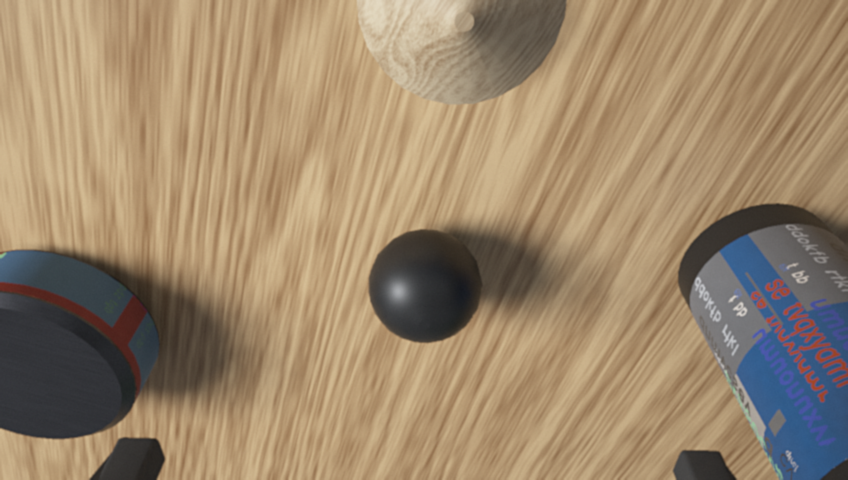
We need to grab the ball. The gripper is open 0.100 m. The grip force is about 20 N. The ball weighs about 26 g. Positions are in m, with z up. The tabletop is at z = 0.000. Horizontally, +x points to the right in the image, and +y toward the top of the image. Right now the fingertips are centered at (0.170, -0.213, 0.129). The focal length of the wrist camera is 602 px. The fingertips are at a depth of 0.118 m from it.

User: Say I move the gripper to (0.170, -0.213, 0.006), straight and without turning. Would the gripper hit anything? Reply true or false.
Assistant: false

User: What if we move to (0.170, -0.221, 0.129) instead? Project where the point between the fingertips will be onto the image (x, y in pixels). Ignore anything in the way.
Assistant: (419, 477)

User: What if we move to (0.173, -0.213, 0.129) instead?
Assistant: (436, 454)

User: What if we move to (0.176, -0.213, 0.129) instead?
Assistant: (449, 454)

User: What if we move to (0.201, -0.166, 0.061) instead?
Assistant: (551, 95)

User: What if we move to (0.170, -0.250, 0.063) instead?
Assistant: (423, 346)

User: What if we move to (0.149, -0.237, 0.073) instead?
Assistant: (351, 341)

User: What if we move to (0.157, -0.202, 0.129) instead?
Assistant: (352, 414)
